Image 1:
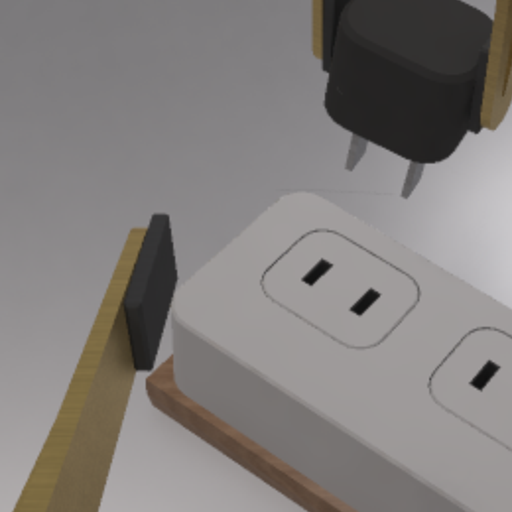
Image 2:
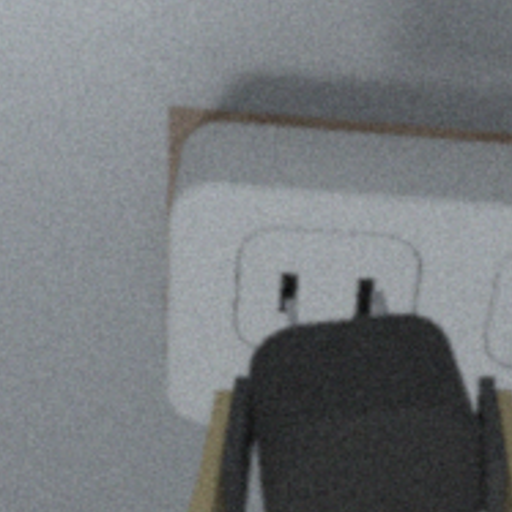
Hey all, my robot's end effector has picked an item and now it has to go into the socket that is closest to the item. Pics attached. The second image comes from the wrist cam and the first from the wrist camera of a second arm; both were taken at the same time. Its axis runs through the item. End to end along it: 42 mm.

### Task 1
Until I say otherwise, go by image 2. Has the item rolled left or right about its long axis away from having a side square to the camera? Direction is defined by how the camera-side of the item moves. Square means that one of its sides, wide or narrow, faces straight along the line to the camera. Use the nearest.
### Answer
right
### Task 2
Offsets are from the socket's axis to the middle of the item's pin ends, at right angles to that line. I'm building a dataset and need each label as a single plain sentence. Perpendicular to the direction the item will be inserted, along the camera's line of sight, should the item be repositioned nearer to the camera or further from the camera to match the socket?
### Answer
It should be repositioned further from the camera.
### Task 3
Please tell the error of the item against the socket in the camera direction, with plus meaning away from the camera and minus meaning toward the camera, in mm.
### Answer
-11.4 mm
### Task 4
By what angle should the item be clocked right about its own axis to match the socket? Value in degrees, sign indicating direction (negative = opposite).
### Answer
9
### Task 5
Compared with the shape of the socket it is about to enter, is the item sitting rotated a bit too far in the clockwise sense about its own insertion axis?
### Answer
No
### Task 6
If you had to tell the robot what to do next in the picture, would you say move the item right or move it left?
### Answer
I'd say move it left.
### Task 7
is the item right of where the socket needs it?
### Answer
yes
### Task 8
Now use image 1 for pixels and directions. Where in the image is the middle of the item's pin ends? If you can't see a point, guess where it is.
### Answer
(382, 175)
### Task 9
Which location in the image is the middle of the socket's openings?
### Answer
(341, 287)
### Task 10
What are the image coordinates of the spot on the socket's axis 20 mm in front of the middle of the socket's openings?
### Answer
(348, 223)
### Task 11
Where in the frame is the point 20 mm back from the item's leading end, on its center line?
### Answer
(400, 107)
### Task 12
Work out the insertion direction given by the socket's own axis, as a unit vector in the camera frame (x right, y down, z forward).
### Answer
[-0.13, 0.65, 0.75]
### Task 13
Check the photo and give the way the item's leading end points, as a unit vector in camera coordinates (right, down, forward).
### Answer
[-0.20, 0.60, 0.77]
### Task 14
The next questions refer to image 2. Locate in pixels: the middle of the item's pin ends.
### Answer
(334, 312)
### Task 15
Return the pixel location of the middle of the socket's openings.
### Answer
(326, 295)
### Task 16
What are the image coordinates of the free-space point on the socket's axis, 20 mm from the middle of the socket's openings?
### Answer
(329, 360)
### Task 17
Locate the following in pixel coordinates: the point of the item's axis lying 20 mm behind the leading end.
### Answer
(352, 389)
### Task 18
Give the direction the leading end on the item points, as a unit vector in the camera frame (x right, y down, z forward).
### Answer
[-0.14, -0.58, 0.80]
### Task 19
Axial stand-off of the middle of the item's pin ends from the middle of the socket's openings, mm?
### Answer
24.6 mm
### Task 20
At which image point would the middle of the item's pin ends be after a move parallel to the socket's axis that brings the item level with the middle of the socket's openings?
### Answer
(331, 234)
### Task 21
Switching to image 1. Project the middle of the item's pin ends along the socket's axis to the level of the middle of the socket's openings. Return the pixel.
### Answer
(371, 254)
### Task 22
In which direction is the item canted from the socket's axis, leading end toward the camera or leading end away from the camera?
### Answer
away
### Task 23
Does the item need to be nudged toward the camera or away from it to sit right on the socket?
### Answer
Toward it
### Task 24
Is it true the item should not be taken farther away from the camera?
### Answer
Yes
